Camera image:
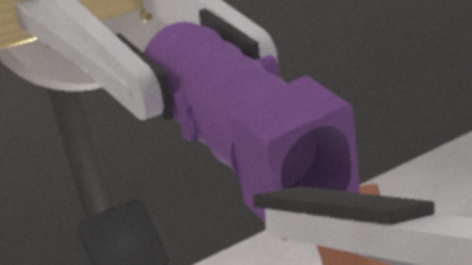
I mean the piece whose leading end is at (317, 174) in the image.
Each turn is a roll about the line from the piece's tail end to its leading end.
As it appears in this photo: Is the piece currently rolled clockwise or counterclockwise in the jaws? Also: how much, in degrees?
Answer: counterclockwise, 4°
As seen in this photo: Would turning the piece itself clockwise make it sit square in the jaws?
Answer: yes
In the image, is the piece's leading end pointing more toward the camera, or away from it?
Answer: toward
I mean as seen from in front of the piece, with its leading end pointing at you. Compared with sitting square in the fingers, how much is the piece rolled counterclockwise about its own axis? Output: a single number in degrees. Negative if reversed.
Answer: 4
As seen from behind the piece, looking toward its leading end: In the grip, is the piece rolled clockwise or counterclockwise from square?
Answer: clockwise
